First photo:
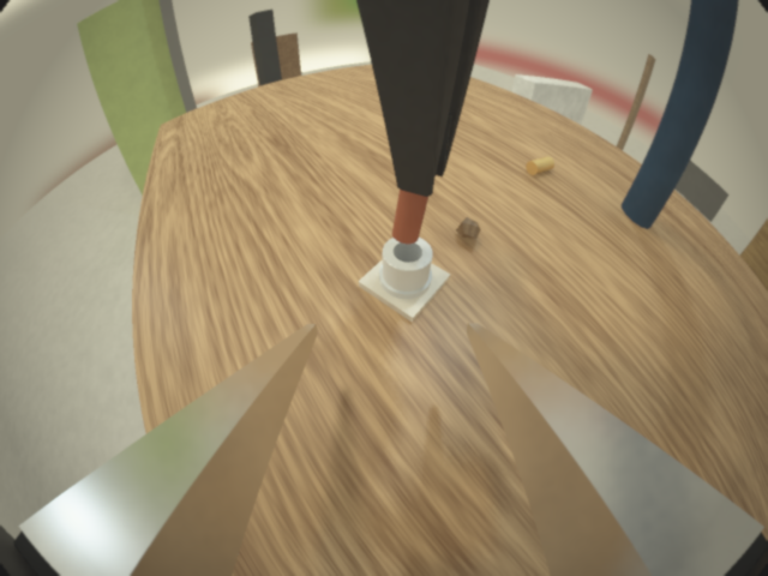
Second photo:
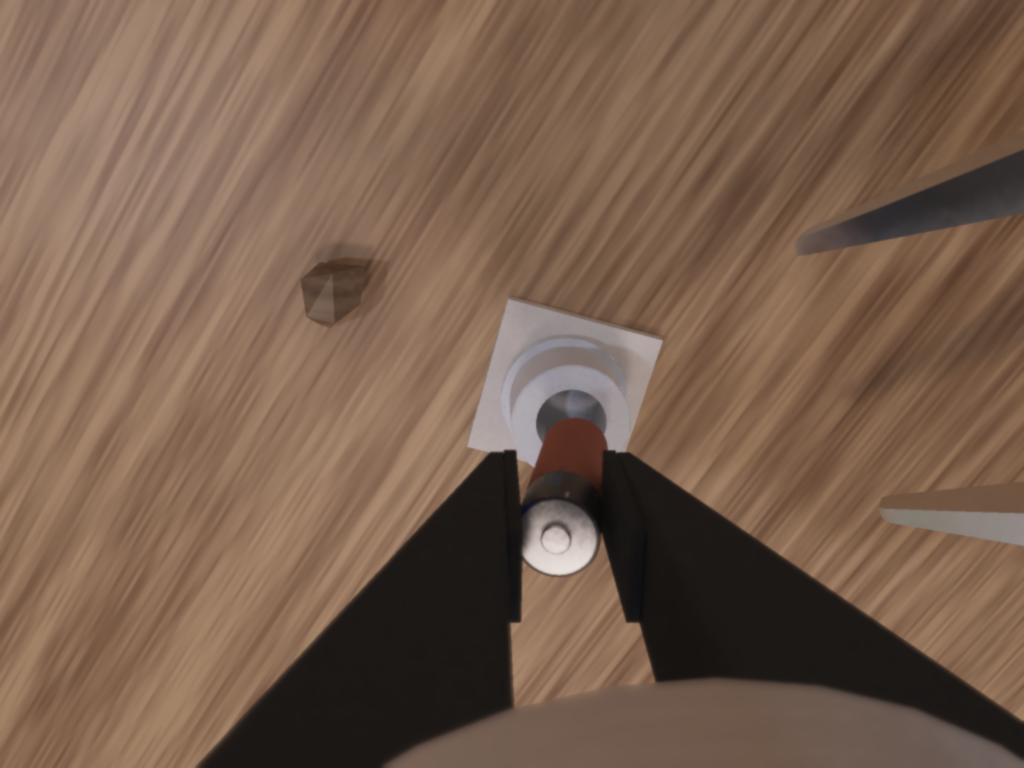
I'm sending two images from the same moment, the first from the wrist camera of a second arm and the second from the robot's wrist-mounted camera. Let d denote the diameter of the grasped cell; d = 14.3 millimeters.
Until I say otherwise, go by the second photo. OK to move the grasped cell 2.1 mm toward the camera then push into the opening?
Not yet. Swing the grasped cell's rear end 7.7° right and 6.0° away from the camera, pivoting on its tip. Then make that move, and push it straight in.
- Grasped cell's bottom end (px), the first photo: (405, 236)
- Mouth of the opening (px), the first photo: (407, 251)
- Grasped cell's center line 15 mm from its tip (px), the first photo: (410, 212)
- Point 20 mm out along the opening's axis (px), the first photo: (410, 223)
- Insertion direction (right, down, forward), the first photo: [0.00, 0.60, 0.80]
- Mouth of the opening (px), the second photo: (571, 423)
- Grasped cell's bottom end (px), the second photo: (575, 448)
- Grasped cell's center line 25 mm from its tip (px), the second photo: (567, 486)
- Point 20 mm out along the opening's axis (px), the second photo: (579, 454)
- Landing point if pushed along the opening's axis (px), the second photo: (570, 432)
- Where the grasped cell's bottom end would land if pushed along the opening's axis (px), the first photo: (404, 250)

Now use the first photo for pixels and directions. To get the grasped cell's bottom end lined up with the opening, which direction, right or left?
Right

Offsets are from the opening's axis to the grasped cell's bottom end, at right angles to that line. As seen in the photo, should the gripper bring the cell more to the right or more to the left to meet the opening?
It should bring it more to the right.
